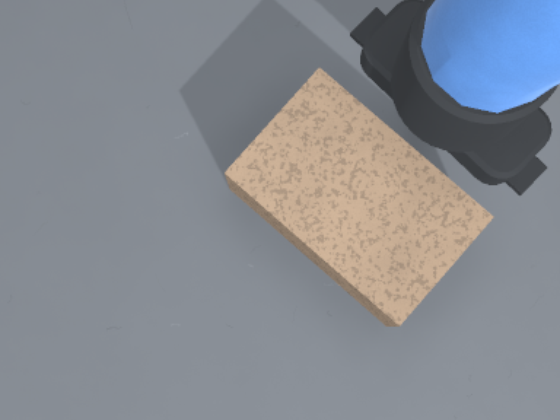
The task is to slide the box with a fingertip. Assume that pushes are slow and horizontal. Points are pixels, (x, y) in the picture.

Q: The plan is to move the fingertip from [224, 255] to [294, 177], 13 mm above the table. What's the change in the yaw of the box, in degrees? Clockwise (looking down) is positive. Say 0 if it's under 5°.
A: 21
